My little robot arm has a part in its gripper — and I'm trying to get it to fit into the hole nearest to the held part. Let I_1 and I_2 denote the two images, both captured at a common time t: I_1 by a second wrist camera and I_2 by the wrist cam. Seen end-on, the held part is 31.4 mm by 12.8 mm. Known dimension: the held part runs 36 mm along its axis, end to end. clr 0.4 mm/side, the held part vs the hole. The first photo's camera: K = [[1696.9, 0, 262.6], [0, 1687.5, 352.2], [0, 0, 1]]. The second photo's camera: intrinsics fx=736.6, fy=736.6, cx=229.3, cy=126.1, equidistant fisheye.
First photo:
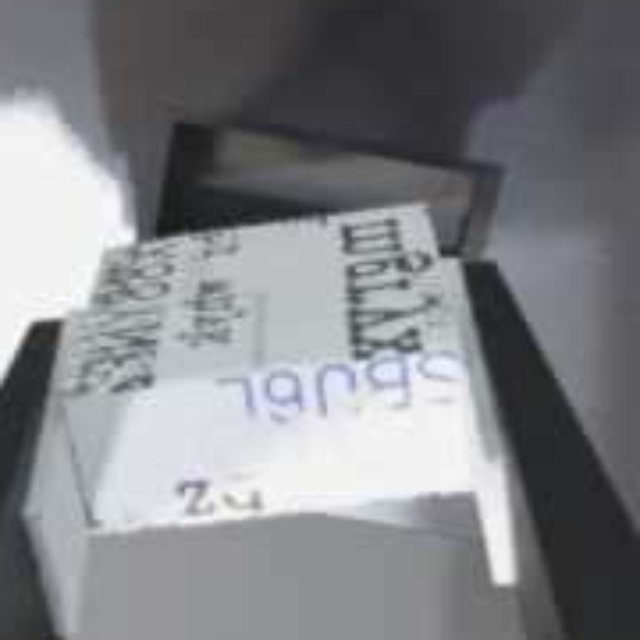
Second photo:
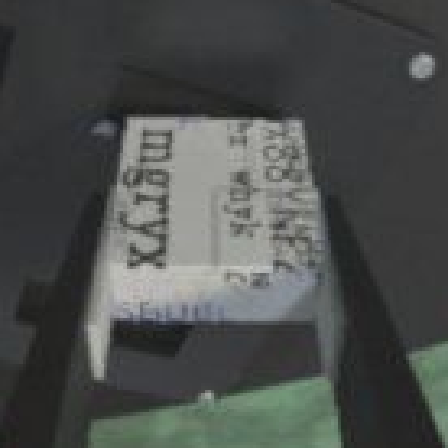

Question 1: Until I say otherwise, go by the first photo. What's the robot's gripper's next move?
Turn the part 19° clockwise, as seen from its back end. Shift the part 4.4 mm right and 3.6 mm closer to the camera. Then slide it straight in.
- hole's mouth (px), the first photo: (315, 214)
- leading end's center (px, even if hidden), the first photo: (272, 285)
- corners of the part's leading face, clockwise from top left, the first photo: (109, 248), (420, 206), (434, 321), (130, 360)
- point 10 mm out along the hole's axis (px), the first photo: (316, 246)
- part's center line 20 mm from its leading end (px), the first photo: (271, 363)
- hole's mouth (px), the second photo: (189, 122)
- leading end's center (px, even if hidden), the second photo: (213, 145)
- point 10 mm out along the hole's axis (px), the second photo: (187, 154)
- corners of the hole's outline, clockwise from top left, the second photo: (121, 72), (276, 119), (250, 168), (102, 126)
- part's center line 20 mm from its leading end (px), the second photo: (214, 221)
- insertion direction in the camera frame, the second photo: [-0.02, -0.60, 0.80]
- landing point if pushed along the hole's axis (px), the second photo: (213, 110)
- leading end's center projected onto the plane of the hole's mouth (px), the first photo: (273, 248)

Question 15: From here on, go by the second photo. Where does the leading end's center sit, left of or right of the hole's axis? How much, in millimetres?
4.8 mm right

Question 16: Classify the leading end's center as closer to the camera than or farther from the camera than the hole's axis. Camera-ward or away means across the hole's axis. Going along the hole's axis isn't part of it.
closer

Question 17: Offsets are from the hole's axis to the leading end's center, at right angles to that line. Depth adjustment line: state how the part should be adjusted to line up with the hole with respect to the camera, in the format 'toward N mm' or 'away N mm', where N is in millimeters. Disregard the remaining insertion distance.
away 3.0 mm
